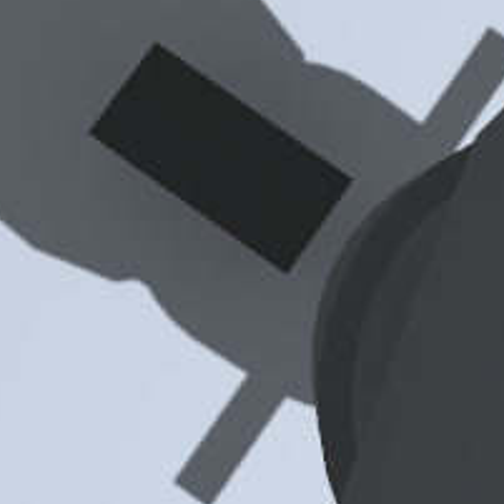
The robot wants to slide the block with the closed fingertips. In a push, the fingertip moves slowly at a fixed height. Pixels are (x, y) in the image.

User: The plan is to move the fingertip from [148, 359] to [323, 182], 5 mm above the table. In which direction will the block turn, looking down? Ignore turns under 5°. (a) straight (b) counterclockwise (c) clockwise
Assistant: b
